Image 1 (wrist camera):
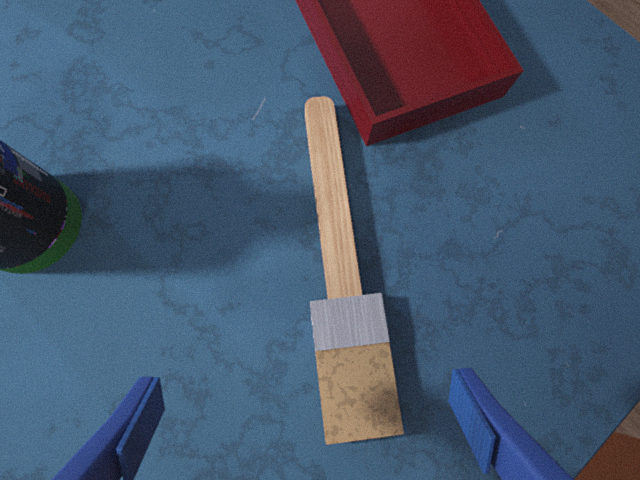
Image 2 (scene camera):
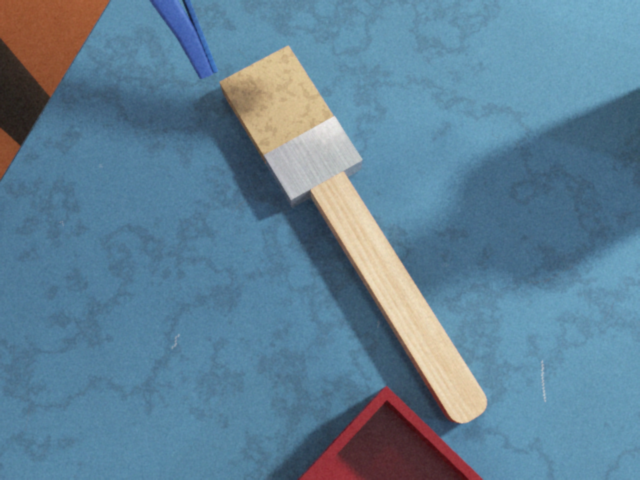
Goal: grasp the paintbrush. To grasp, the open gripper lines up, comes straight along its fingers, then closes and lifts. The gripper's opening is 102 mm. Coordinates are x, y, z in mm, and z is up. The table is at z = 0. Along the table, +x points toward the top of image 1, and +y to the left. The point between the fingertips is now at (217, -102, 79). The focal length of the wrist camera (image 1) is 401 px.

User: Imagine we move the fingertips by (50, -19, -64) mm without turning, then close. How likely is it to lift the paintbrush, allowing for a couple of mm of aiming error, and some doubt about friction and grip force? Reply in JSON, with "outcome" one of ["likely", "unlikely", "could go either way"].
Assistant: {"outcome": "could go either way"}
